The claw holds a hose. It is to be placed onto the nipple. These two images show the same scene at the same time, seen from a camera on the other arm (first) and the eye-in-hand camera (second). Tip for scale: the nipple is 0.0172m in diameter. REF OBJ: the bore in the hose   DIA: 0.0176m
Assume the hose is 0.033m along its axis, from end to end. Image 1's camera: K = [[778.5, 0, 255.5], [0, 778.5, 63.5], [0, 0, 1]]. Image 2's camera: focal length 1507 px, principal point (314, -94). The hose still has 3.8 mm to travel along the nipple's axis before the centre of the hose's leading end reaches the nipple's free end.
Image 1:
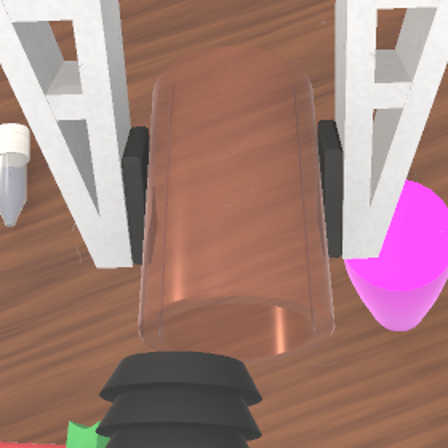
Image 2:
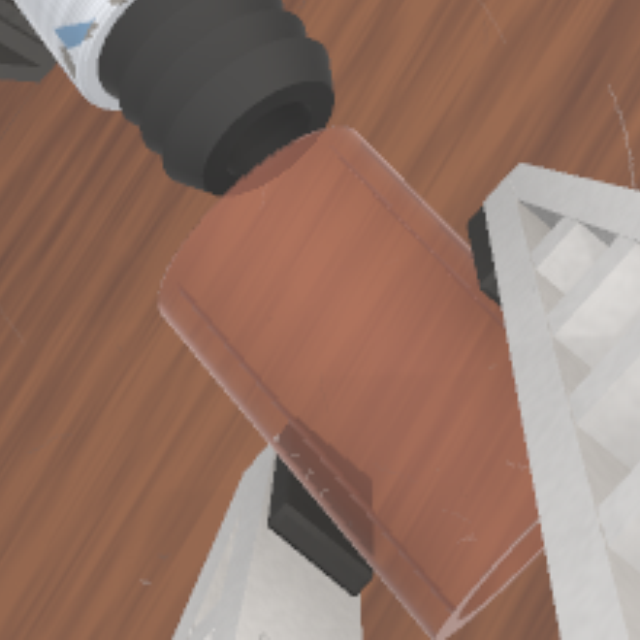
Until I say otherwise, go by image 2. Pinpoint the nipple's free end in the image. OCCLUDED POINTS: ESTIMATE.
(270, 139)

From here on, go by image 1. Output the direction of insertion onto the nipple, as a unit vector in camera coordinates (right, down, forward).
[-0.01, 0.84, -0.54]

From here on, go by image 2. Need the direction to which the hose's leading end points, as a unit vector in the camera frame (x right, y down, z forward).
[-0.65, -0.61, 0.44]

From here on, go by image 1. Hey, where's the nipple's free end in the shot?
(183, 365)

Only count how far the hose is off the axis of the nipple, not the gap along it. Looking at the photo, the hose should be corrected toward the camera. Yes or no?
Yes

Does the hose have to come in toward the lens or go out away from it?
in

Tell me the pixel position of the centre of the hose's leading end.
(237, 333)

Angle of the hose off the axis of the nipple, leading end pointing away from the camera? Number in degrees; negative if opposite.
-6

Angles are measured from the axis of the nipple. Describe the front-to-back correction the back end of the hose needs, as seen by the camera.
Leaning toward the camera

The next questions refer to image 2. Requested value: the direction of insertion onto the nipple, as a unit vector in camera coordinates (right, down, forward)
[-0.58, -0.62, 0.53]

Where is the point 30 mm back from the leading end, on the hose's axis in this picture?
(514, 503)

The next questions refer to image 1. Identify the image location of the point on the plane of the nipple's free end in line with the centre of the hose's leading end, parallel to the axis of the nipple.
(236, 368)

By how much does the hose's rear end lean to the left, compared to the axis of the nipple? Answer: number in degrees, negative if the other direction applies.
2

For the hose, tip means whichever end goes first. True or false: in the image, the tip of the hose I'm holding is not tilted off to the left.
True

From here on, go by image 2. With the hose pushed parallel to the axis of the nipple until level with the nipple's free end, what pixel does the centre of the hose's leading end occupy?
(236, 190)

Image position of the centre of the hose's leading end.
(261, 222)

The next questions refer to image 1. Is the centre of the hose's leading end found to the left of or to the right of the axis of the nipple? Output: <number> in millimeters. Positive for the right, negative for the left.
5.8

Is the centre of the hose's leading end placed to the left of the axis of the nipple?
no

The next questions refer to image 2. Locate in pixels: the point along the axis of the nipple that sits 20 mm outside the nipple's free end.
(416, 321)

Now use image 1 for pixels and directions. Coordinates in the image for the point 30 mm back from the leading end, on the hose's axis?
(233, 114)

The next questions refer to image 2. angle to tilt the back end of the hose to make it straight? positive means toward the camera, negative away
+5°

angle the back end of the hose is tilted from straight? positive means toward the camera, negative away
-5°
